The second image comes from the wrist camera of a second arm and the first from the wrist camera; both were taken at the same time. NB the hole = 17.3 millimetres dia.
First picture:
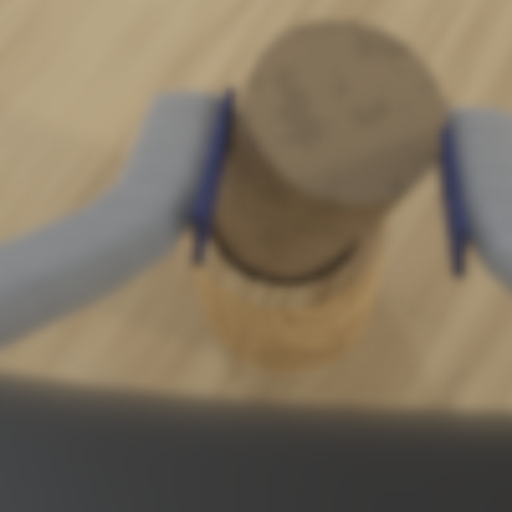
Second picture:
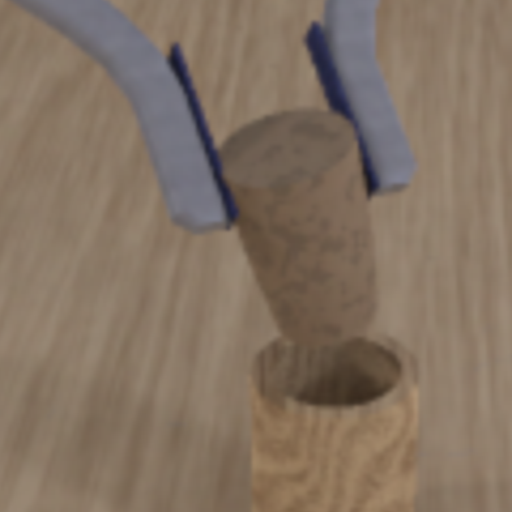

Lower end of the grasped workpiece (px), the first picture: (281, 214)
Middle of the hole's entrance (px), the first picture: (286, 212)
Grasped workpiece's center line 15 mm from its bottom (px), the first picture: (317, 158)
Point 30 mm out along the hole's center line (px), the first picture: (284, 84)
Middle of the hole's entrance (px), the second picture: (335, 370)
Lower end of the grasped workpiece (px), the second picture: (327, 314)
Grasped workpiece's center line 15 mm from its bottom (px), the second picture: (303, 219)
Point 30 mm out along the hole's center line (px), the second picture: (337, 163)
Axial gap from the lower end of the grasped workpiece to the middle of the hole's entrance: 6.8 mm
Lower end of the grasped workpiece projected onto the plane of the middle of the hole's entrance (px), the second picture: (326, 358)
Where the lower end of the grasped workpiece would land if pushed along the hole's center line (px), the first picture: (282, 237)
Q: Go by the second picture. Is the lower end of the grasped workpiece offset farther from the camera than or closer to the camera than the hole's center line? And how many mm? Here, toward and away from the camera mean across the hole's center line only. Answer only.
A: 2.7 mm farther
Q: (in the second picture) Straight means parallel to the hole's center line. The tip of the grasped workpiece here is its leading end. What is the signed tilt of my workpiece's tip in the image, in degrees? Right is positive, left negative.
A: 11°
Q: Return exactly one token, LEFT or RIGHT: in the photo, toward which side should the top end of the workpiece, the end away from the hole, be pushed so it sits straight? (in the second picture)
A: RIGHT
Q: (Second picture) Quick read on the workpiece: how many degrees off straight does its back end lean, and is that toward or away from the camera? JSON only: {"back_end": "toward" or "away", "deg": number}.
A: {"back_end": "toward", "deg": 6}
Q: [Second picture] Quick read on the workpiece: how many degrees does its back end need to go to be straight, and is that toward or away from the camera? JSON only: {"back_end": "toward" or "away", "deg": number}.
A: {"back_end": "away", "deg": 6}
